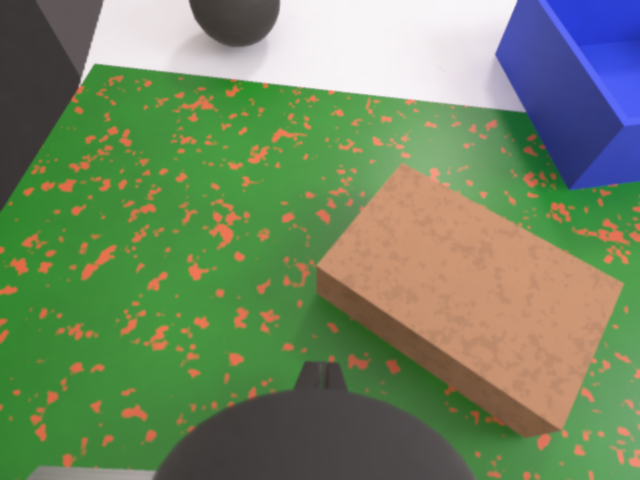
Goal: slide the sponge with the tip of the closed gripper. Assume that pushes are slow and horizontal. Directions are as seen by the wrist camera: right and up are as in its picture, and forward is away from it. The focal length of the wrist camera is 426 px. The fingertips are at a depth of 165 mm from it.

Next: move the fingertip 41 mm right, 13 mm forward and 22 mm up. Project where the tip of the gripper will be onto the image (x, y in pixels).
[419, 308]

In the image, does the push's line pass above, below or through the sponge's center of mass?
Through it

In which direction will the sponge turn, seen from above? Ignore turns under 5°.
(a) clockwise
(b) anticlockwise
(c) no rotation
c

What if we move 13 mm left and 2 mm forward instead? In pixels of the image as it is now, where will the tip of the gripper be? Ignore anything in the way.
[287, 369]

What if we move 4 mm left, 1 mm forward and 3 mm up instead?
[311, 360]
